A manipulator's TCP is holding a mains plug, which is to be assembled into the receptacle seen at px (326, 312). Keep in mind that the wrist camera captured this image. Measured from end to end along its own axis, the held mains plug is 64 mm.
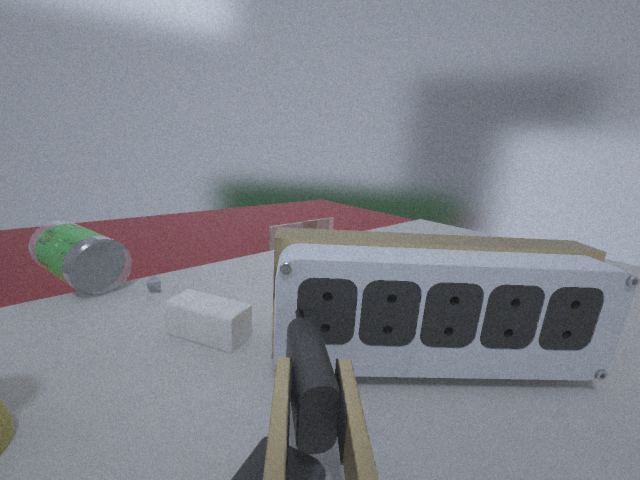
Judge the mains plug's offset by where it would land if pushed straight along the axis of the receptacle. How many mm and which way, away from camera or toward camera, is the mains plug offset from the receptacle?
6.6 mm away from the camera.

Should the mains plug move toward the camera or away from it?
toward

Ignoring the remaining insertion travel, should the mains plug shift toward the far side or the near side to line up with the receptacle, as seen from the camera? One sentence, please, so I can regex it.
It should shift toward the near side.

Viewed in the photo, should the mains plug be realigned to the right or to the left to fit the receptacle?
Right

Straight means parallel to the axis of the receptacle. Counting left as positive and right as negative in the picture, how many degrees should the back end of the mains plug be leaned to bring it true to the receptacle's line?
7°

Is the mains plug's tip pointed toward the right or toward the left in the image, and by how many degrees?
Toward the left, 7°

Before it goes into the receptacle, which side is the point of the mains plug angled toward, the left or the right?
It's angled toward the left.
